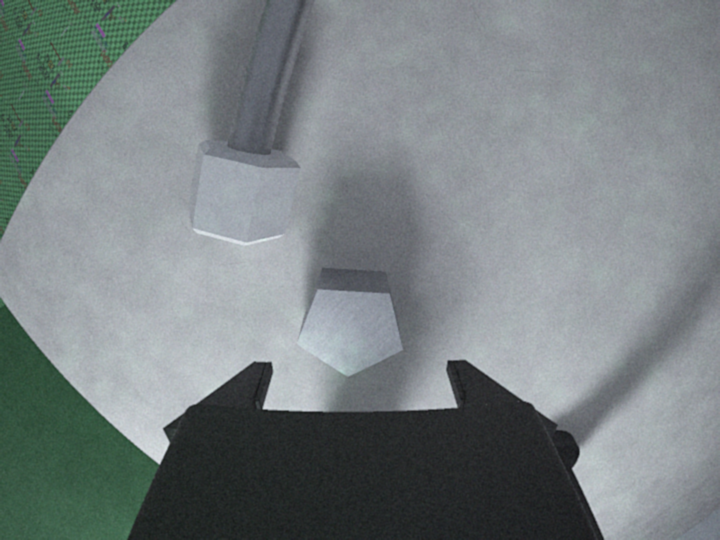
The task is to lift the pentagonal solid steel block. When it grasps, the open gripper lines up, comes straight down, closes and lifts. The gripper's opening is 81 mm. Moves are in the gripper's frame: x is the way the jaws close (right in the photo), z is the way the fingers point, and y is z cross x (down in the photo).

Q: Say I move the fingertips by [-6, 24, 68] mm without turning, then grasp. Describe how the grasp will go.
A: It's held firmly, and lifts cleanly.
